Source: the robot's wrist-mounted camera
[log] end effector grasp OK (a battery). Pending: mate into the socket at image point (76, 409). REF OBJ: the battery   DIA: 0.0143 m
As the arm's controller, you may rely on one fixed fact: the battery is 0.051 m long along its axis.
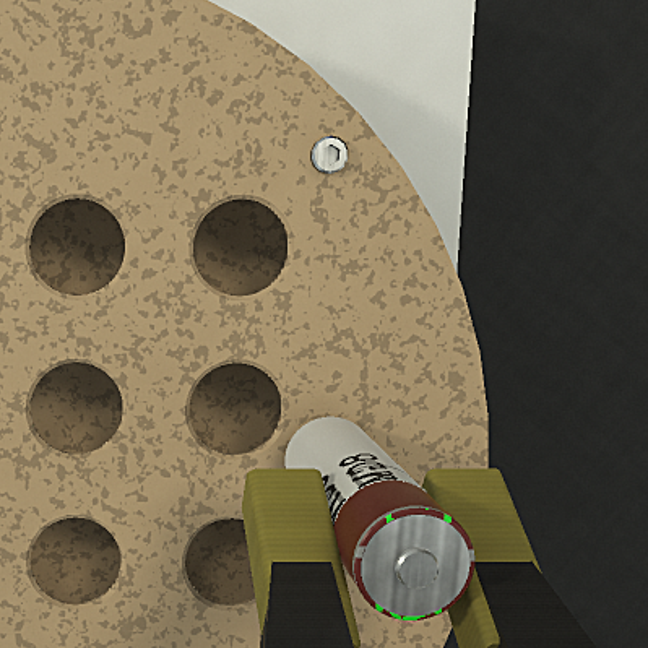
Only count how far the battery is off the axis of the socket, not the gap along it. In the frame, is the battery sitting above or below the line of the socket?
Below
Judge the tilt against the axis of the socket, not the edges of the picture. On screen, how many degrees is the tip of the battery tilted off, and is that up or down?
2.9°, up
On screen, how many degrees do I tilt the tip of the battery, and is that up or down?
2.9°, down
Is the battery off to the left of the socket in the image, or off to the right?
It's off to the right.
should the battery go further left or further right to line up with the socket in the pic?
further left
